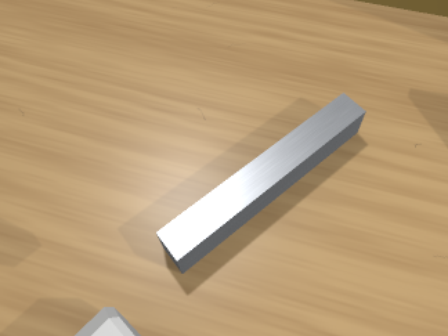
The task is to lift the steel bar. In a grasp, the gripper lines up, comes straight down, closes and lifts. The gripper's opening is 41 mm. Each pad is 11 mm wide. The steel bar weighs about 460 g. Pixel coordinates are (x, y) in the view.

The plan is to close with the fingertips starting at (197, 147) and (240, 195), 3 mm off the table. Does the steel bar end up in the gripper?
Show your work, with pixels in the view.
Way in: a finger hits the steel bar at (253, 181).
Answer: No.
